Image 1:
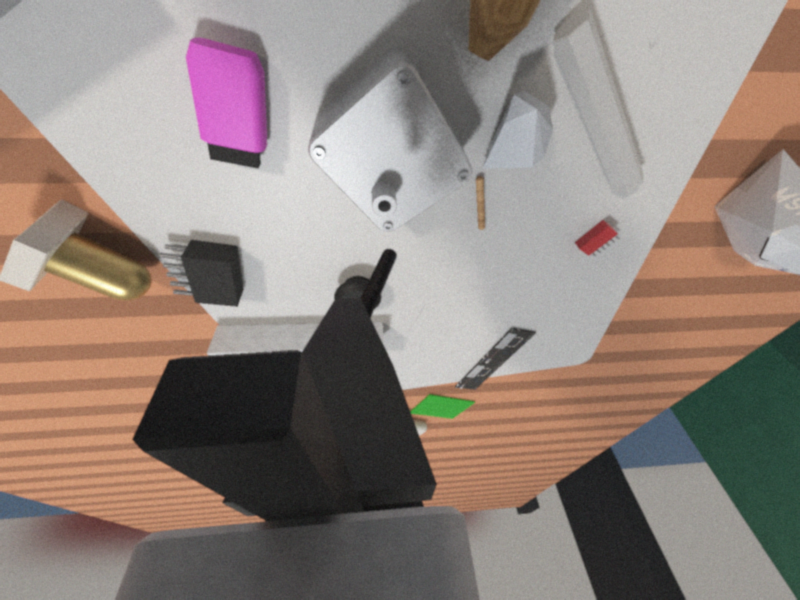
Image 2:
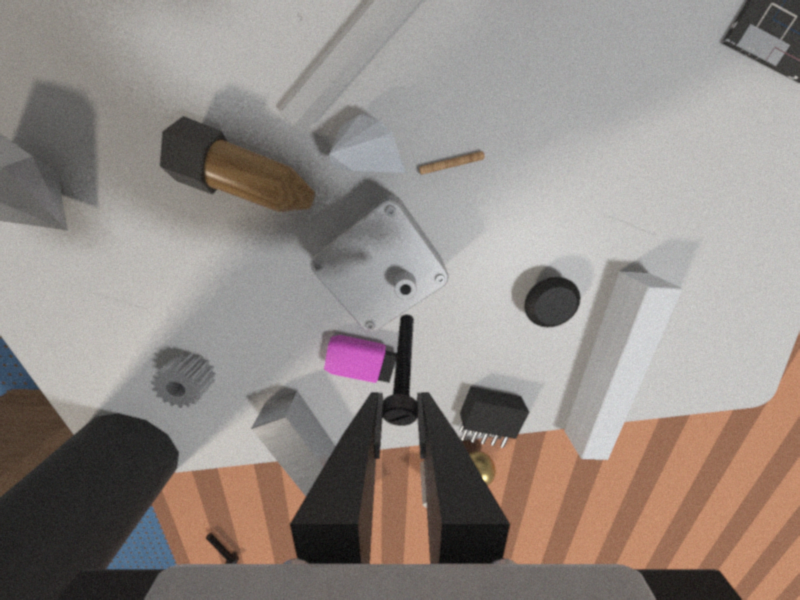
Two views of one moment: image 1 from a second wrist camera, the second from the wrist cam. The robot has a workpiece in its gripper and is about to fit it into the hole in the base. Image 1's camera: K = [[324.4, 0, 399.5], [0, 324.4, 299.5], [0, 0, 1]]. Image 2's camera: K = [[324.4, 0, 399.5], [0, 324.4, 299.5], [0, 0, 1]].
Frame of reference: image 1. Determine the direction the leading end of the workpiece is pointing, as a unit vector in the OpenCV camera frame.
[0.24, -0.67, 0.70]
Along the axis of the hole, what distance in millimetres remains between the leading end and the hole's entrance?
34 mm
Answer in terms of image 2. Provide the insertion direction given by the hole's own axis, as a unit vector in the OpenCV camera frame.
[0.00, -0.40, 0.92]
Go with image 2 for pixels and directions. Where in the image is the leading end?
[406, 318]
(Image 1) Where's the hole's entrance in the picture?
[384, 206]
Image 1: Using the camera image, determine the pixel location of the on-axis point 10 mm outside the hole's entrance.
[385, 218]
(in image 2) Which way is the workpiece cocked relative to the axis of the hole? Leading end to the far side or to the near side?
near side
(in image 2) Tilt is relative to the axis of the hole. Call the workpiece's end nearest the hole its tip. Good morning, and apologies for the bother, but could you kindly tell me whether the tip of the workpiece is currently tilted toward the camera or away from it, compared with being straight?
Toward
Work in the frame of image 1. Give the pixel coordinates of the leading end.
[390, 254]
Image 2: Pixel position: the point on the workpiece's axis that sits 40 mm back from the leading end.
[400, 405]
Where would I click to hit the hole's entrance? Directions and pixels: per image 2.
[405, 289]
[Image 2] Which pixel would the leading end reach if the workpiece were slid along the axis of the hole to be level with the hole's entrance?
[405, 288]
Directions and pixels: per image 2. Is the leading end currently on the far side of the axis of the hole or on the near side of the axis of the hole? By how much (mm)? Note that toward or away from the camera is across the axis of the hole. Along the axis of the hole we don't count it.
near side, 1 mm
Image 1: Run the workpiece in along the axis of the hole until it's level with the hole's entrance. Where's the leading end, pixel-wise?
[385, 206]
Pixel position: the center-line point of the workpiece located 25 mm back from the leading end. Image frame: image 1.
[370, 296]
